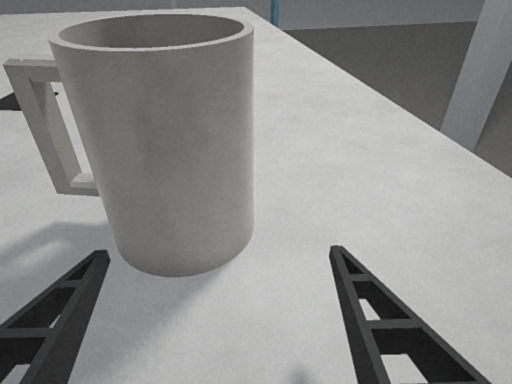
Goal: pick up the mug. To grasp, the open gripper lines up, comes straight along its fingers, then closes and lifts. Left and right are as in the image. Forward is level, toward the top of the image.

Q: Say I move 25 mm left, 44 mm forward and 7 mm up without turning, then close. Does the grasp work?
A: Yes
